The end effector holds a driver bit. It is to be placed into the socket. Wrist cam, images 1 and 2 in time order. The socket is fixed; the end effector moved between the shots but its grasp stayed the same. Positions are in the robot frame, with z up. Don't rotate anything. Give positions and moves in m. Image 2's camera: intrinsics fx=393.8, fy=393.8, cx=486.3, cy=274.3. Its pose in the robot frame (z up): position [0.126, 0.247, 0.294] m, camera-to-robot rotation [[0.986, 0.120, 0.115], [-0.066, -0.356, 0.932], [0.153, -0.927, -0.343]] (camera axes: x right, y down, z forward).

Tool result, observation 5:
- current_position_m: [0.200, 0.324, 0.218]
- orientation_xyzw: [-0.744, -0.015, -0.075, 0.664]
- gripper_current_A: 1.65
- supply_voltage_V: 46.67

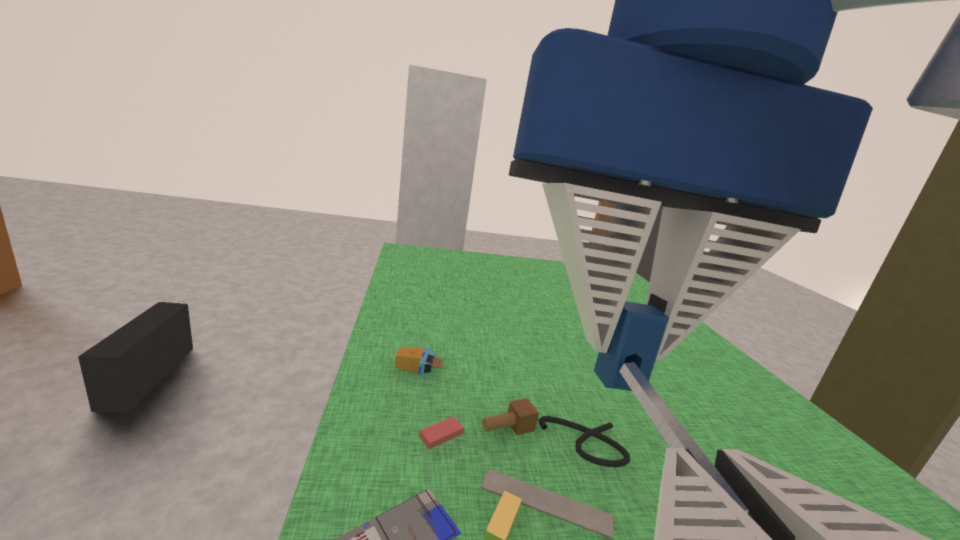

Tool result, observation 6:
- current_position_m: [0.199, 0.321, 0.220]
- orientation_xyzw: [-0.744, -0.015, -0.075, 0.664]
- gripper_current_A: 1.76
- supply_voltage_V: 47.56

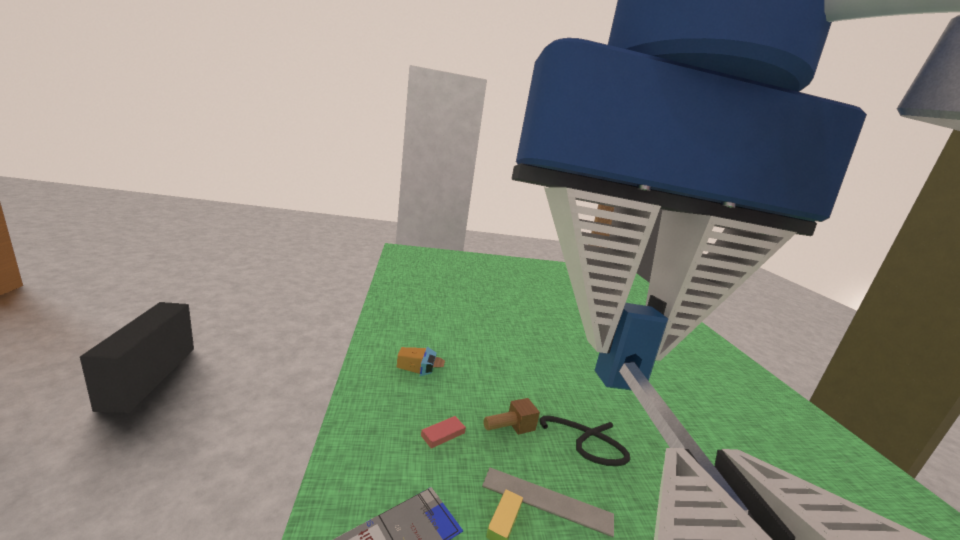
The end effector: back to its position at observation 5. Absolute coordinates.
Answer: [0.200, 0.324, 0.218]
